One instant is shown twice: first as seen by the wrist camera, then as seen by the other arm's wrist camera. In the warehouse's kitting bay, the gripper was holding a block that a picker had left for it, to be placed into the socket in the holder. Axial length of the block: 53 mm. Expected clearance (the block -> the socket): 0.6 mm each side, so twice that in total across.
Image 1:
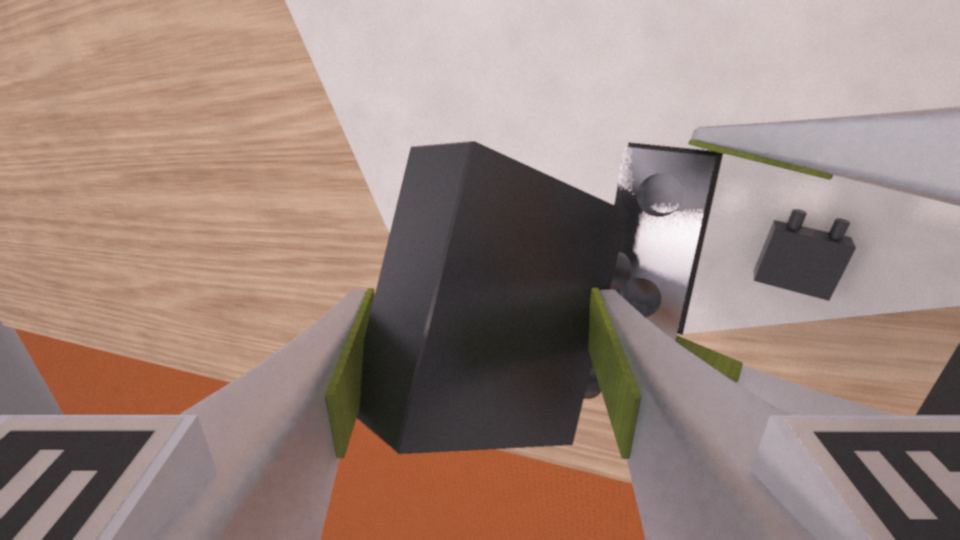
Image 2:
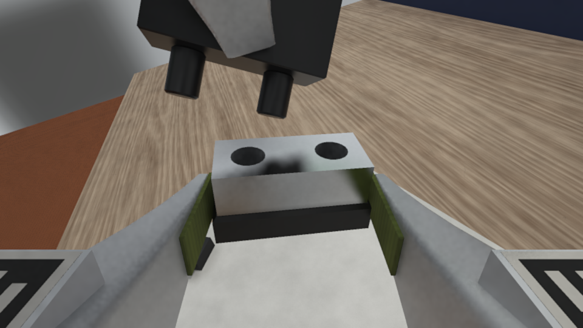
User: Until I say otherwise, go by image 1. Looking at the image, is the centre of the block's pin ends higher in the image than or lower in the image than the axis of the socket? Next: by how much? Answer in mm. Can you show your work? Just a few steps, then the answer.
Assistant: Leading end at (602, 325), socket at (649, 247)
Gap along the axis ≈ 13.0 mm
Pushed straight in, it lands at (613, 310)
Its miss has a component of 65.4 px down in the image
Scale that way ≈ 4.07 px/mm
Offset = 65.4 / 4.07 = 16.1 mm
So: lower, 16.1 mm

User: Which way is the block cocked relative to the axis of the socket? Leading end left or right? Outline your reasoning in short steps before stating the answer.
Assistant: Leading end at (602, 325)
50 mm back along its center line: (417, 289)
If it were straight, that would be at (529, 429)
The difference has a component of 135.5 px left
At about 6.16 px/mm, that's 135.5 / 6.16 = 22.0 mm
Its back end leans asin(22.0 / 50) = 26° that way, so its leading end points right
So: right

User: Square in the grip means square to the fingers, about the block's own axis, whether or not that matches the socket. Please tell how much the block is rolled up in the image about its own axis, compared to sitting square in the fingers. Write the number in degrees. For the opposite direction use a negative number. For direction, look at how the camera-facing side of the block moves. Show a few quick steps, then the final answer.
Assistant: Across its leading end, its midline runs from (585, 397) to (620, 253)
Square in the fingers, that would run from (608, 401) to (598, 254)
So it's rolled about 21° down in the image
So: -21

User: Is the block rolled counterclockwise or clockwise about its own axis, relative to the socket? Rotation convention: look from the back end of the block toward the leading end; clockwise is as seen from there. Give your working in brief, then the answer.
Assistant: Across its leading end, its midline runs from (585, 397) to (620, 253)
Matched to the socket, that would run from (582, 395) to (623, 254)
So it's rolled about 3° counterclockwise
So: counterclockwise

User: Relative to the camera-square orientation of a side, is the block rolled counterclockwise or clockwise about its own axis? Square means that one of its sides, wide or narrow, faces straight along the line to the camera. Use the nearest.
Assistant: clockwise

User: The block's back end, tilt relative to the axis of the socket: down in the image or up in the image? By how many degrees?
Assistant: up, 18°

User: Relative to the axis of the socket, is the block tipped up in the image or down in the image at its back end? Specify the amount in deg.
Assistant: up, 18°
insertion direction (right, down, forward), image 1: [0.41, -0.19, 0.89]
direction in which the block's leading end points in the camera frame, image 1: [0.75, 0.19, 0.63]
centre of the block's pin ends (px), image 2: (227, 106)
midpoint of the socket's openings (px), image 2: (290, 153)
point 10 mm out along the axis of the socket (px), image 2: (290, 122)
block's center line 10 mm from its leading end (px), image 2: (234, 70)
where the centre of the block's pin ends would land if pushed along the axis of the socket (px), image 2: (232, 146)

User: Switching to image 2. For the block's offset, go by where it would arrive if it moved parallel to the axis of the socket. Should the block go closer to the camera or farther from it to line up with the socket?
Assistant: Closer

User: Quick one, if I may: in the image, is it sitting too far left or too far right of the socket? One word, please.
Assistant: left

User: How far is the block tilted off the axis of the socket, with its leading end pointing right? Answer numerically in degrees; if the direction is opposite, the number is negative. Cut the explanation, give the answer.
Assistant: -14

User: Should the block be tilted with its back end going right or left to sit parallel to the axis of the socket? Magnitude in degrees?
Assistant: left, 14°
